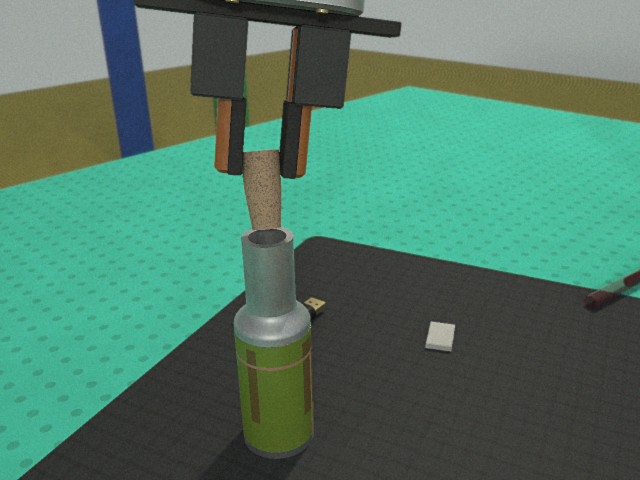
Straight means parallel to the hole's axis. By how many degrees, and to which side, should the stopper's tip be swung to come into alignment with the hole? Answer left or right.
2 degrees, left

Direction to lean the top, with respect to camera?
Toward the camera.

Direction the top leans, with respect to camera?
Away from the camera.
